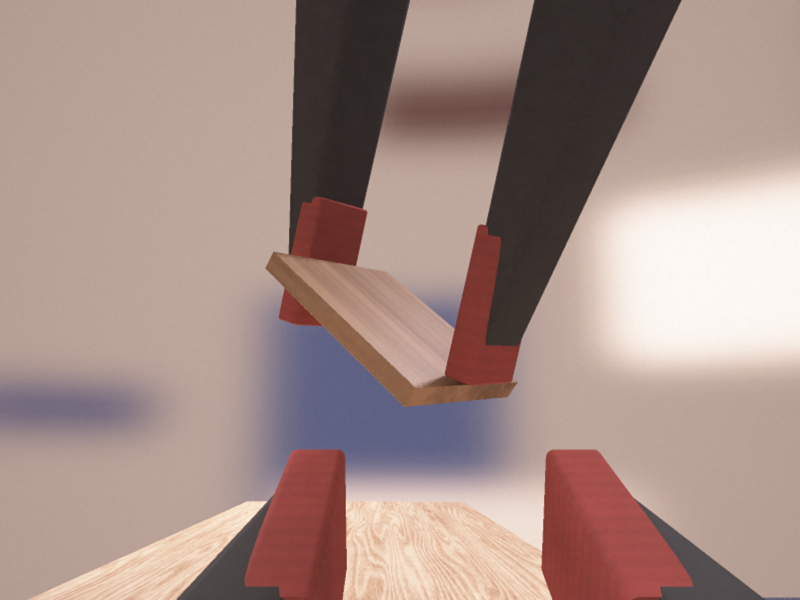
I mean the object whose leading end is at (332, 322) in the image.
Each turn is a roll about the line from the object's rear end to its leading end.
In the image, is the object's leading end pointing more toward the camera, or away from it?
Toward
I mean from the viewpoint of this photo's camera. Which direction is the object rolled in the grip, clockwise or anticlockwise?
Clockwise
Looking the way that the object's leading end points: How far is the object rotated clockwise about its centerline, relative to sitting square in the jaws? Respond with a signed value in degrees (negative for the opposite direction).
-21
